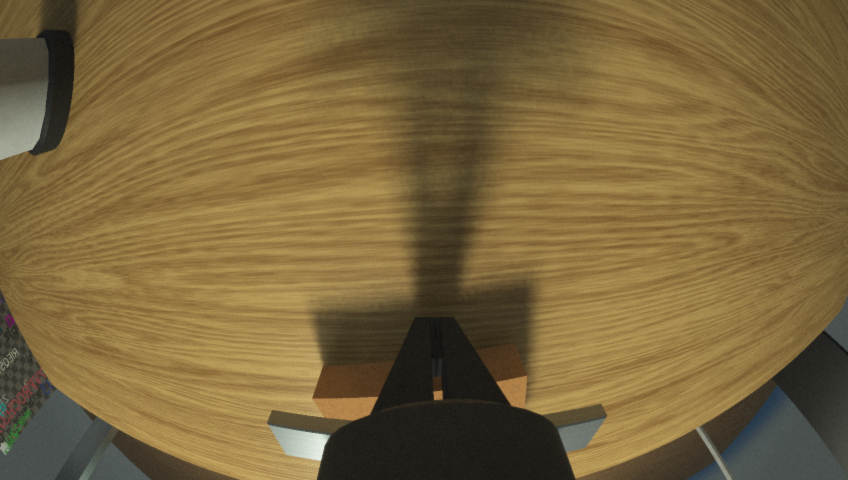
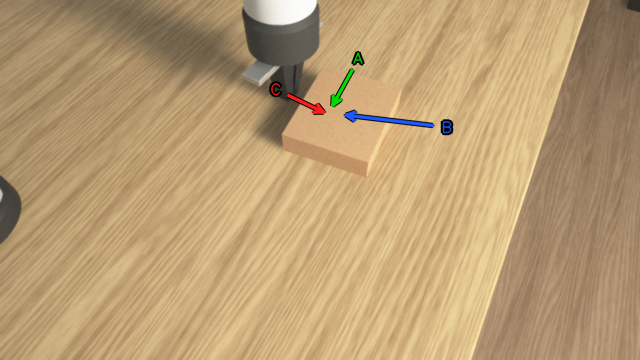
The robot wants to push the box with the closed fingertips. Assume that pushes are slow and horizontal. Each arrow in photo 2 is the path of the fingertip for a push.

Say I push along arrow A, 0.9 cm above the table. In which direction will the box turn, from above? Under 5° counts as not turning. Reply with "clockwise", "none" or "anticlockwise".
anticlockwise

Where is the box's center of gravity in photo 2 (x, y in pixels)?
[343, 118]
